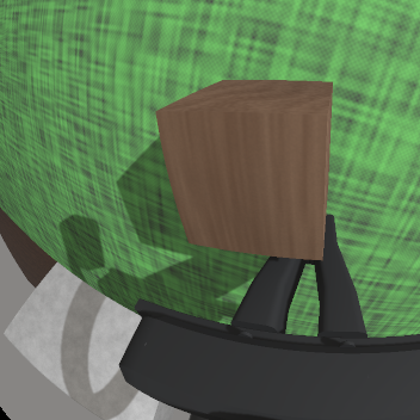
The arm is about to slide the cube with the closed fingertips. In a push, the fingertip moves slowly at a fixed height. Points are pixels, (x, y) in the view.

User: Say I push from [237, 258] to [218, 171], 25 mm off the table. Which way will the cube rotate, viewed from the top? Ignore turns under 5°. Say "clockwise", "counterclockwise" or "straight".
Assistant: clockwise
